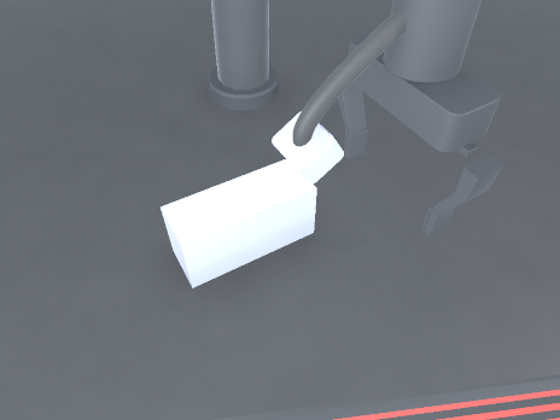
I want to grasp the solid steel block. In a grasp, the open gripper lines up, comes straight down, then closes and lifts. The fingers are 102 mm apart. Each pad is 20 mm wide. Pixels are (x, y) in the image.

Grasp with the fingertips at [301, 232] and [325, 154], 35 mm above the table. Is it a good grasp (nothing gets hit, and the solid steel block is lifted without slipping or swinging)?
No
